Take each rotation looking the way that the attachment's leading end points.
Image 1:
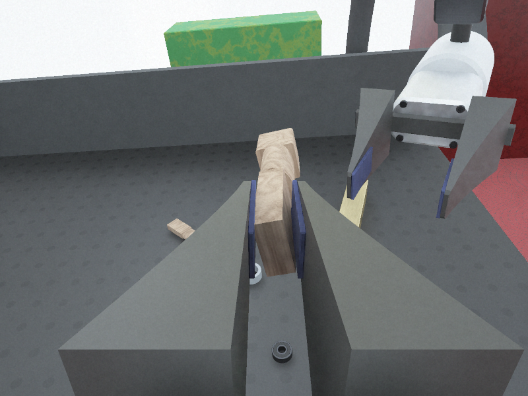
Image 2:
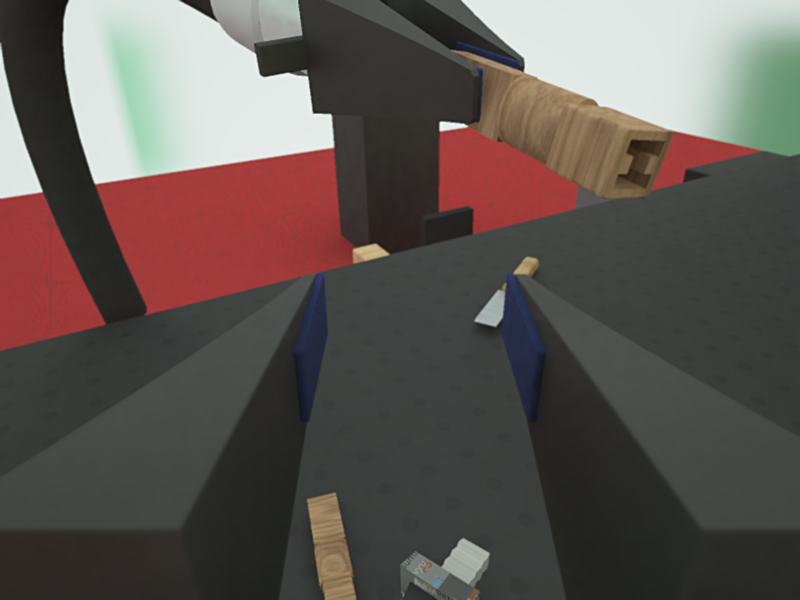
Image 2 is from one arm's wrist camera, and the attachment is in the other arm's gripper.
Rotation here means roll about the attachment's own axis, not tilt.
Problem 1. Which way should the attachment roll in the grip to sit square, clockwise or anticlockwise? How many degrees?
Clockwise, 14°
